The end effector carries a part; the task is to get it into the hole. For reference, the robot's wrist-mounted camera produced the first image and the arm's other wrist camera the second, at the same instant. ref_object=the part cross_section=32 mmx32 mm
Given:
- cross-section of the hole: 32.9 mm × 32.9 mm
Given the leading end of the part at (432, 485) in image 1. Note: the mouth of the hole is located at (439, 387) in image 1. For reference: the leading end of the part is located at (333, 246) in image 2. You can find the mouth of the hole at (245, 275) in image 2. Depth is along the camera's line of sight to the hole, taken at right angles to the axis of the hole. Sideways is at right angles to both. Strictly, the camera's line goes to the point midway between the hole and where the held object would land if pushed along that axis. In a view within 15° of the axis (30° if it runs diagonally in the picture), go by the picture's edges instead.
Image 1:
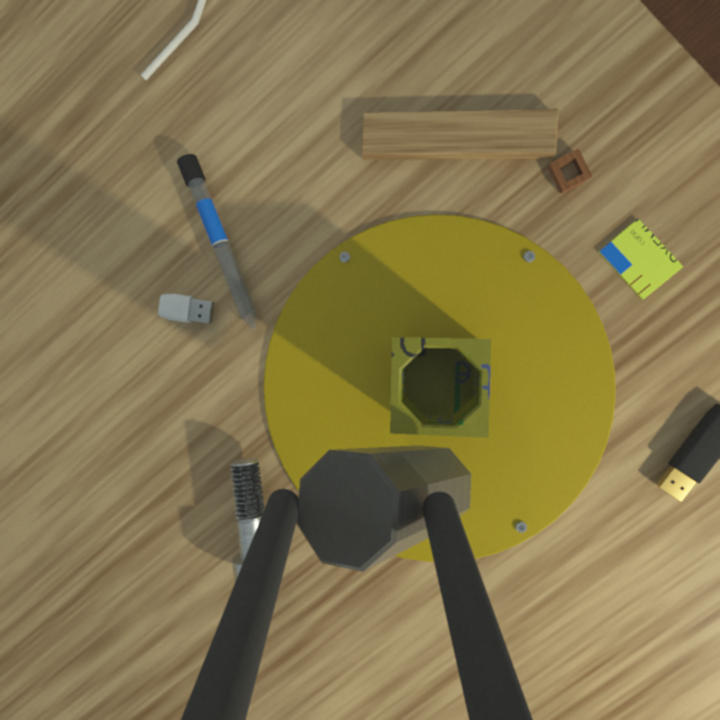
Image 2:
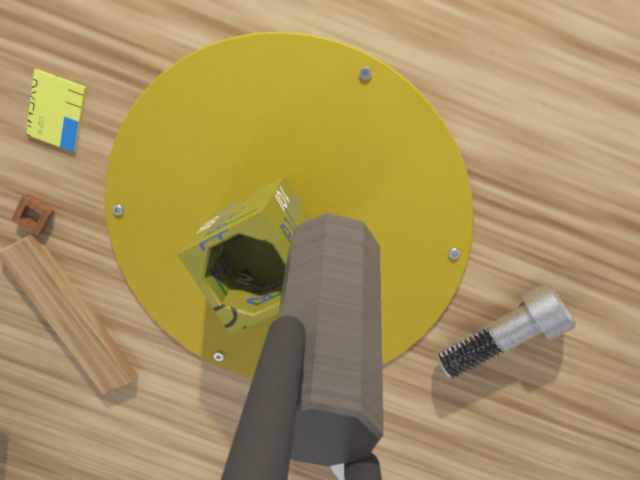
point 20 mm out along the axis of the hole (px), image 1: (440, 391)
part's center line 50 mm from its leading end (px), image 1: (383, 499)
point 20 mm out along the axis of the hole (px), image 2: (233, 298)
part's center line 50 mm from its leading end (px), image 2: (325, 357)
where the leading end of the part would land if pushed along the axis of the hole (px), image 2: (335, 238)
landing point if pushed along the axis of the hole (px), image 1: (432, 481)
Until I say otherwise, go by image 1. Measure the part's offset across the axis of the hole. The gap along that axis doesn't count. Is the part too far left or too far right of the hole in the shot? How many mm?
Left, 3 mm
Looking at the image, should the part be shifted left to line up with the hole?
No
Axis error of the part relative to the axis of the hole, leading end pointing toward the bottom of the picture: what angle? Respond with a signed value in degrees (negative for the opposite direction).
9
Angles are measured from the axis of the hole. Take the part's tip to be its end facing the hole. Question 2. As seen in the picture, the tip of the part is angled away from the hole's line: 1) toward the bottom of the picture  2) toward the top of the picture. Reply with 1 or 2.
1
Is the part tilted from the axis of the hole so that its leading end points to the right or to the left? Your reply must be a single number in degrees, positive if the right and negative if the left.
19
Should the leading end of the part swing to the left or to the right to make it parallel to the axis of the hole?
left
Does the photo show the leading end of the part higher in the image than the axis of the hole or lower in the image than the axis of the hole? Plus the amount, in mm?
lower, 40 mm
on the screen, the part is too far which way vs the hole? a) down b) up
a
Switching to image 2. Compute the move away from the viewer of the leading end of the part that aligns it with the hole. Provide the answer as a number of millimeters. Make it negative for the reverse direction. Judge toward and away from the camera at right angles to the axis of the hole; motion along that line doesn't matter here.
29
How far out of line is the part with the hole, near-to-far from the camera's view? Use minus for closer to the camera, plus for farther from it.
-29 mm
